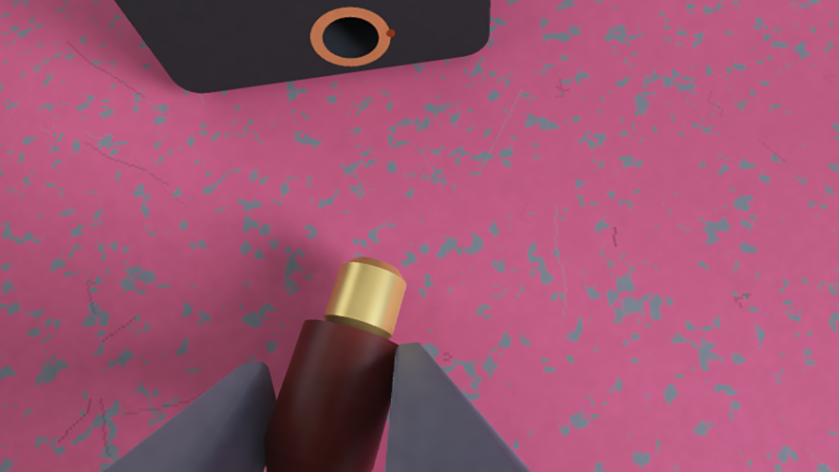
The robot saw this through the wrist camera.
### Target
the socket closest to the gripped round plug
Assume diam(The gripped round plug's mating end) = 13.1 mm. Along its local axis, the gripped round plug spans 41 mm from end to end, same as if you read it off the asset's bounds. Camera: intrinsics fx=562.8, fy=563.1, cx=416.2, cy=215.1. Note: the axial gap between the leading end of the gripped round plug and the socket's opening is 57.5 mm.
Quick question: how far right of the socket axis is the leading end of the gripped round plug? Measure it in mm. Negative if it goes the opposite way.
+2.2
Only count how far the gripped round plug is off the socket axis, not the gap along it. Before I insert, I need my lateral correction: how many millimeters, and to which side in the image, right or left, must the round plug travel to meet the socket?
2.2 mm, left
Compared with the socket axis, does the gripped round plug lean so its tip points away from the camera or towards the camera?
Towards
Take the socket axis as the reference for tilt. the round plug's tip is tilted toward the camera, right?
yes
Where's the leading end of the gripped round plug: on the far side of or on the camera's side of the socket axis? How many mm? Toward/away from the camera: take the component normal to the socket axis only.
Far side, 1.4 mm
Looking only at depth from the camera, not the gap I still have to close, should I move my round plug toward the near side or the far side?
Toward the near side.
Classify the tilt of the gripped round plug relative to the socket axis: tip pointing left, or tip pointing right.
Right
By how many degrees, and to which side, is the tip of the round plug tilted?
20° to the right
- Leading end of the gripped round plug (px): [376, 266]
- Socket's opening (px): [350, 38]
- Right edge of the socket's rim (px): [379, 37]
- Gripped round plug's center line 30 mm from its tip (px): [326, 428]
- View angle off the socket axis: 45°
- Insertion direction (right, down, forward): [-0.10, -0.89, 0.45]
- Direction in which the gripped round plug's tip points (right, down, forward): [0.26, -0.89, 0.39]
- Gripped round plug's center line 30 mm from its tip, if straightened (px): [387, 432]
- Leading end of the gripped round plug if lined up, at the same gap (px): [364, 264]
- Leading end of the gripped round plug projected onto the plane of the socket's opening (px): [360, 42]
